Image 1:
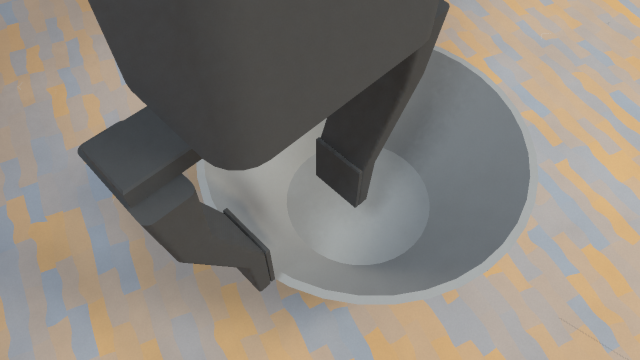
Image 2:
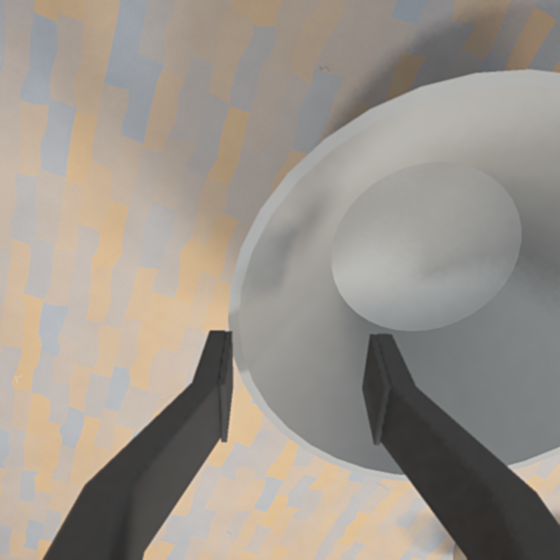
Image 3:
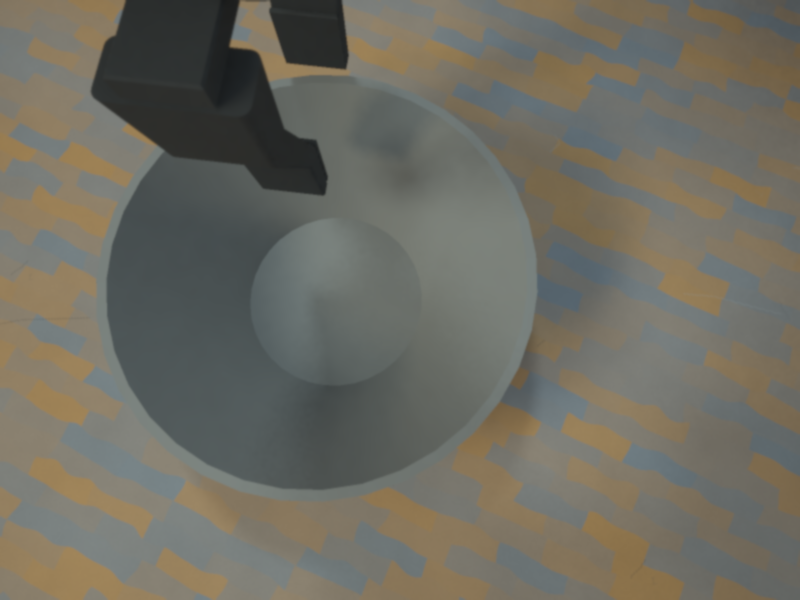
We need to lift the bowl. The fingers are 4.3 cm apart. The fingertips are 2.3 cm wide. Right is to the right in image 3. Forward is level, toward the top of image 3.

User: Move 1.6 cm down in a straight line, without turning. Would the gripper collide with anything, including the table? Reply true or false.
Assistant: true
